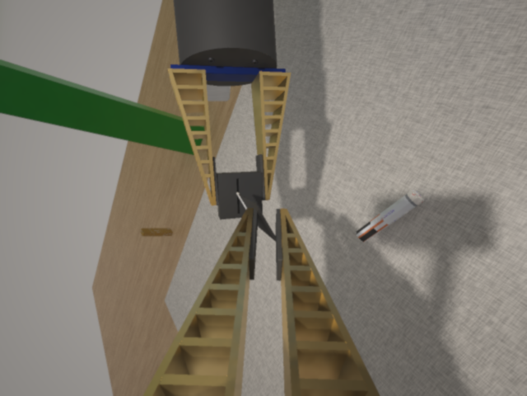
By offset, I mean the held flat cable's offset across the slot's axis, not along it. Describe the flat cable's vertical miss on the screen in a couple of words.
Too far down
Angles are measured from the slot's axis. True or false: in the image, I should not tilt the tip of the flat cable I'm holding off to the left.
True
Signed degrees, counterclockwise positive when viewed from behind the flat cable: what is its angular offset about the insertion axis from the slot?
+28
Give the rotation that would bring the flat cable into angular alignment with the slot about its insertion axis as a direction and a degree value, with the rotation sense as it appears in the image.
clockwise 28 deg
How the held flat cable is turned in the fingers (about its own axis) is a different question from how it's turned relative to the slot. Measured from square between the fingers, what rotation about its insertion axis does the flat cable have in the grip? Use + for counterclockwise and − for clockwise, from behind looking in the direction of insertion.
31°
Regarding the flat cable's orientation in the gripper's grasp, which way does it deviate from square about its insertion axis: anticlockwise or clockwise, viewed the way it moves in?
Anticlockwise
